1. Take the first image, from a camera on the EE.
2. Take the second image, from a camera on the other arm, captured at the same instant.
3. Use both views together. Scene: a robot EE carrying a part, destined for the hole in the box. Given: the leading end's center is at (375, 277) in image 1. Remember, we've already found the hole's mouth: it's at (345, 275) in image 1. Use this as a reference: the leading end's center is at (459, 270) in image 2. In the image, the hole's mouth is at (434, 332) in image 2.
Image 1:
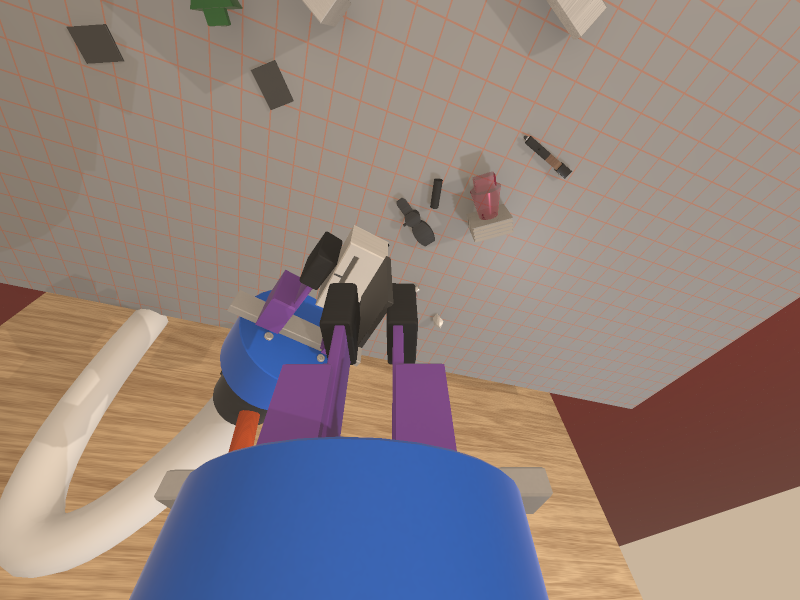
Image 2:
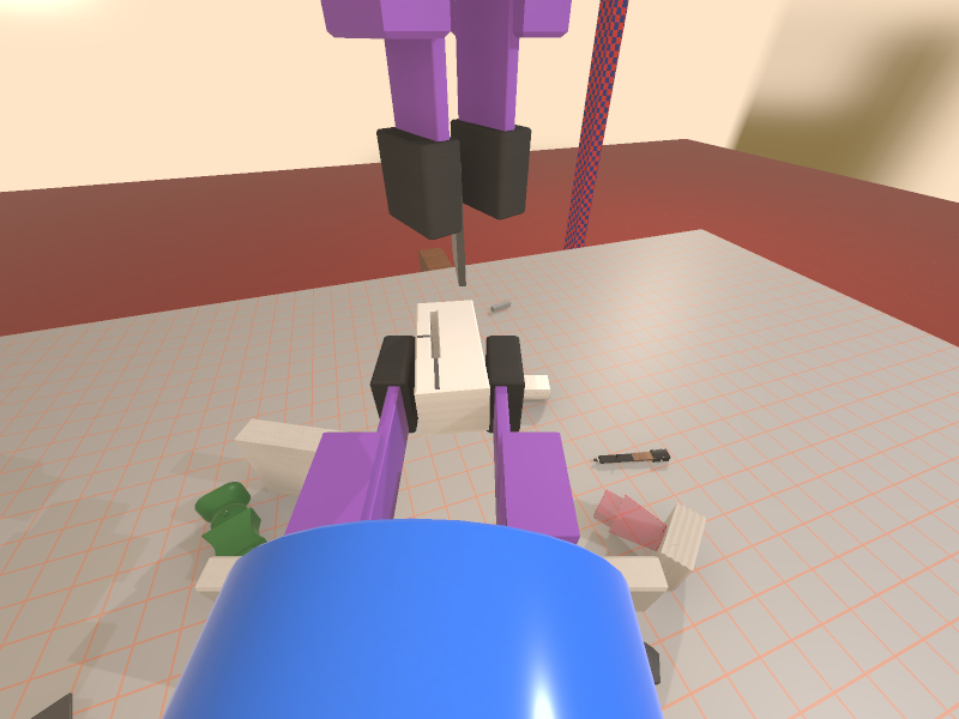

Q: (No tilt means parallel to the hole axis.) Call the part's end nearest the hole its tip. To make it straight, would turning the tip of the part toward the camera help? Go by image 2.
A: No
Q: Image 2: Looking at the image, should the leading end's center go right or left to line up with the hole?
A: left
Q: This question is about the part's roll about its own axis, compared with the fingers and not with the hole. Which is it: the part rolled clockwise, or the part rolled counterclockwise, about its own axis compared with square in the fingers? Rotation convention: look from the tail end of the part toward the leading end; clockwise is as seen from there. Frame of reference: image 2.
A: clockwise
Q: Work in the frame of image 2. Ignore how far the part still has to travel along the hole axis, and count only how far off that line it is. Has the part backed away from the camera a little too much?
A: Yes
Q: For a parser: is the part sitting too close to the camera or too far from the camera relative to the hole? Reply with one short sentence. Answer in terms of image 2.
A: It is too far from the camera.
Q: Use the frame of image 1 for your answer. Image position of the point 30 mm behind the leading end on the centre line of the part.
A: (374, 322)
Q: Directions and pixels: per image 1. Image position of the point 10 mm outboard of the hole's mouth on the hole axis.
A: (343, 288)
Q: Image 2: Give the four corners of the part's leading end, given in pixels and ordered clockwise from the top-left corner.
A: (453, 257), (459, 256), (466, 286), (458, 287)
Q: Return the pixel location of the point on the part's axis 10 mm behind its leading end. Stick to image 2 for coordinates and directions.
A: (457, 238)
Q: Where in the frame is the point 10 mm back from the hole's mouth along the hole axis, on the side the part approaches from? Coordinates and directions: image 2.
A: (431, 303)
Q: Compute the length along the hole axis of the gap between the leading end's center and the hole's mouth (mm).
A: 12.6 mm
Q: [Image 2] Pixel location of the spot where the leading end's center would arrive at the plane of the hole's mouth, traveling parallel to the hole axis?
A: (460, 305)
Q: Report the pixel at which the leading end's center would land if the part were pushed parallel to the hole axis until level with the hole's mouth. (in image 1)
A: (376, 262)
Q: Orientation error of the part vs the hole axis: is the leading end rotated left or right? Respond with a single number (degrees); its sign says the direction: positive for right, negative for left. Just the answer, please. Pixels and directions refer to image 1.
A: -1
